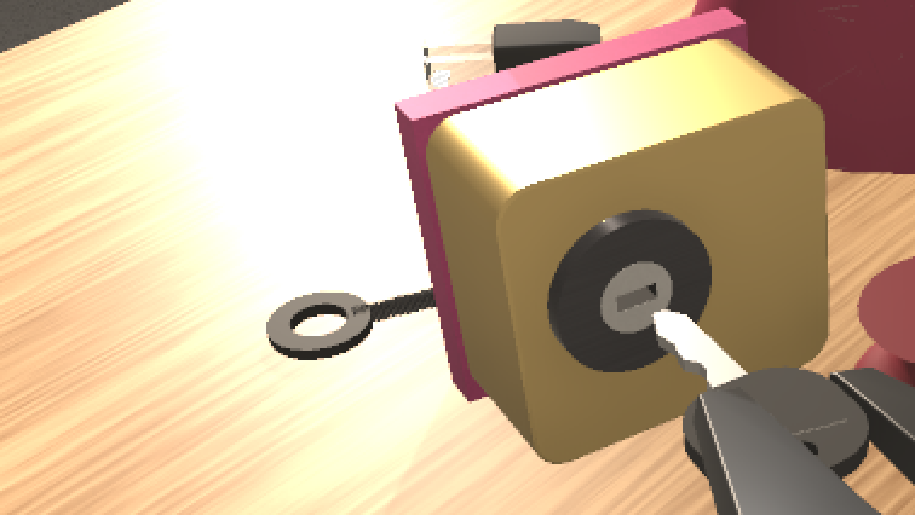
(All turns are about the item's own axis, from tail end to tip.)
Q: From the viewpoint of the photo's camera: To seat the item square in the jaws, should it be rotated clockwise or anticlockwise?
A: clockwise
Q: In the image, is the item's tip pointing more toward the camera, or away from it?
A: away
